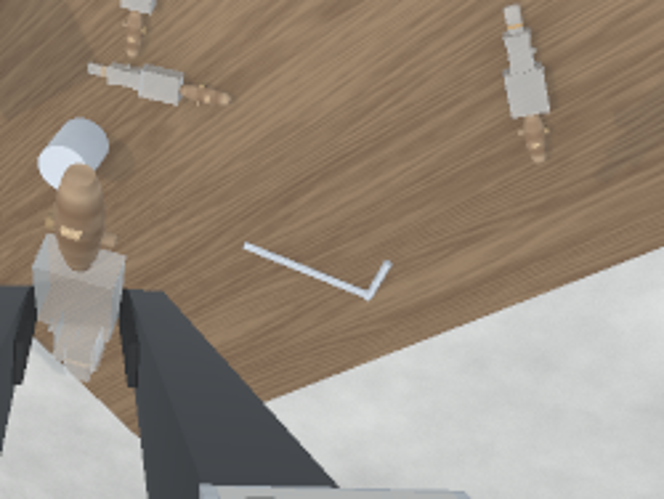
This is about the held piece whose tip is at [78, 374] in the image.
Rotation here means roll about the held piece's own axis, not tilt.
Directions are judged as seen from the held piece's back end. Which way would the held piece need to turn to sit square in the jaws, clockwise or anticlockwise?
Anticlockwise
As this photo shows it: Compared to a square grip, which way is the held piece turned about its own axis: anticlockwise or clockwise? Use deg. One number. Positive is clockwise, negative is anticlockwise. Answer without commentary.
17.4
